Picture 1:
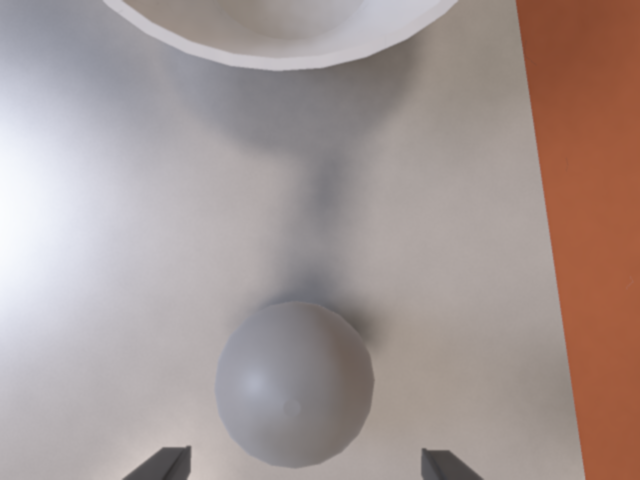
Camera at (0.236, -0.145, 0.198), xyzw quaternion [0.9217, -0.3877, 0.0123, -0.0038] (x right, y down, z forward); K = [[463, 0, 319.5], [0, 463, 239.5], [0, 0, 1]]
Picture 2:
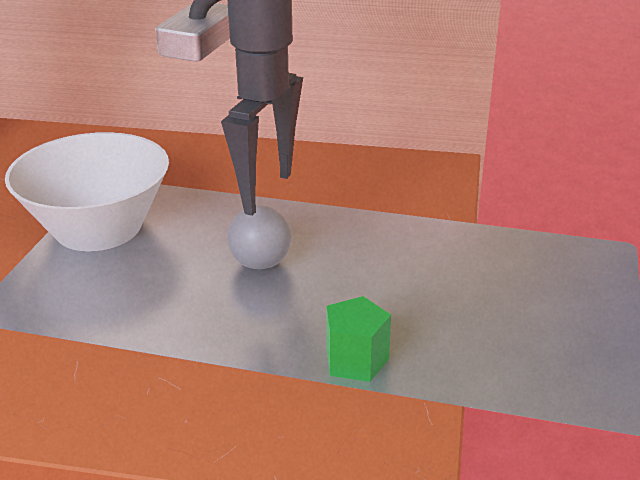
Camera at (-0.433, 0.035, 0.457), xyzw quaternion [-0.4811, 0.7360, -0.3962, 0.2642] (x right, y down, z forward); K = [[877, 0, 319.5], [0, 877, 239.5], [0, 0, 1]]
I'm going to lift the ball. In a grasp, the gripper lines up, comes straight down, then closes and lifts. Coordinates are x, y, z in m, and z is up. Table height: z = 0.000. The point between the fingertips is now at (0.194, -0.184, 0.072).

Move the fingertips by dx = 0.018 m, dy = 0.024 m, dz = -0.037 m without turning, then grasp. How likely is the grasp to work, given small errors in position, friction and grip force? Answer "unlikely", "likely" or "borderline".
unlikely

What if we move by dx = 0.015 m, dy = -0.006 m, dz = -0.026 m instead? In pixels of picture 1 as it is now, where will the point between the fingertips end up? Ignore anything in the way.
(351, 403)

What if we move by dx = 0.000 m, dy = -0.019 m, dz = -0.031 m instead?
(347, 456)

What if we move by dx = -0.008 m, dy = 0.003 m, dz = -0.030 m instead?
(284, 430)

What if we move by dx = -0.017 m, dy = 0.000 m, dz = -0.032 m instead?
(271, 454)

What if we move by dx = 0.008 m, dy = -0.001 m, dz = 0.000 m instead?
(328, 441)
